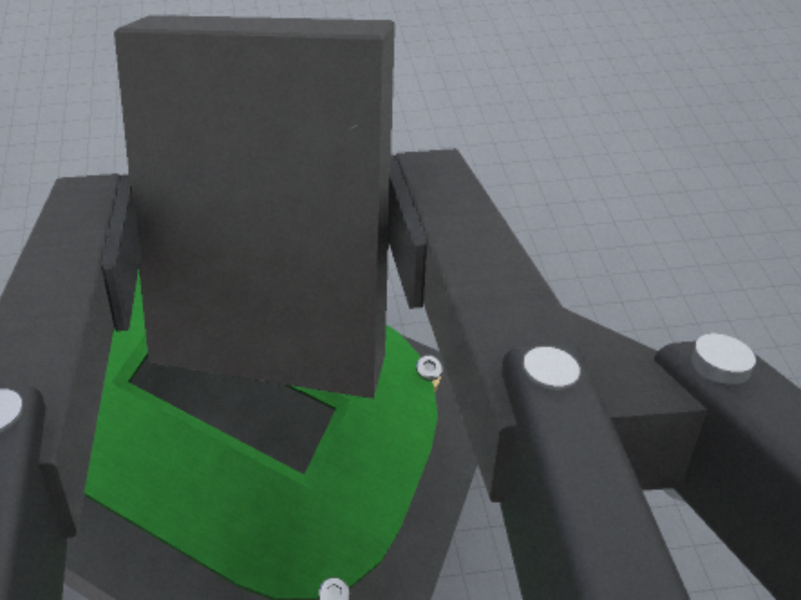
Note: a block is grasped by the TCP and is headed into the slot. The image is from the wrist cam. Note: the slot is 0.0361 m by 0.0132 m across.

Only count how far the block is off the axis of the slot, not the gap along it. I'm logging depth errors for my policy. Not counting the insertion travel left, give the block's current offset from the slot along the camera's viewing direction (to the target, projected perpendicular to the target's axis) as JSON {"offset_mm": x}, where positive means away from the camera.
{"offset_mm": -8}

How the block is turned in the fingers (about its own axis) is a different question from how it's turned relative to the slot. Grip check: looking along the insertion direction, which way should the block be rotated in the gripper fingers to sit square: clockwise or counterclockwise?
Counterclockwise

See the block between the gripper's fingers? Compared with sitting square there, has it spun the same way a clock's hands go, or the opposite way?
It has spun the same way as a clock's hands, by 19°.

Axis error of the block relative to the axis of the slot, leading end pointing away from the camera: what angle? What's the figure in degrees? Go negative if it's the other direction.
-29

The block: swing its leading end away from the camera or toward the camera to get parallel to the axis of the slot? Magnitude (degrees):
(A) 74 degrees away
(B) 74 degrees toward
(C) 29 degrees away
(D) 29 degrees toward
C

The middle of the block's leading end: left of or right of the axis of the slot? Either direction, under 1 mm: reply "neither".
right

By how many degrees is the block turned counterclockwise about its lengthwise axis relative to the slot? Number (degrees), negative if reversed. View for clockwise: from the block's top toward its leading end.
12

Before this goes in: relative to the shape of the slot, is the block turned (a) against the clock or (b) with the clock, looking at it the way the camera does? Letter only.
a

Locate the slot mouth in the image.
(230,391)

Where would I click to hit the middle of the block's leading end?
(266,361)

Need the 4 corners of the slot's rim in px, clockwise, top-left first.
(165,321), (337,404), (304,472), (126,378)

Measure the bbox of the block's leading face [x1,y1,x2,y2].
[152, 329, 381, 398]

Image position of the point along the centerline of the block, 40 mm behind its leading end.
(257,97)

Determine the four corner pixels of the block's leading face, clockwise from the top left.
(177,329), (381,358), (371,398), (152,363)

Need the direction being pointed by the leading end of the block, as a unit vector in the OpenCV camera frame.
[0.03, 0.93, 0.36]

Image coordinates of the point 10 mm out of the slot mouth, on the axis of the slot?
(227,366)

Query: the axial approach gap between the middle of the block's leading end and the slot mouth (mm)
27 mm

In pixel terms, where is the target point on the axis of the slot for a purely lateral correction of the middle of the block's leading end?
(220,316)

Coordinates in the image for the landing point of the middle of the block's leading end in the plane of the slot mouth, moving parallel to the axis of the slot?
(269,431)

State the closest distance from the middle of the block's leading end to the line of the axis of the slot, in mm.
10 mm
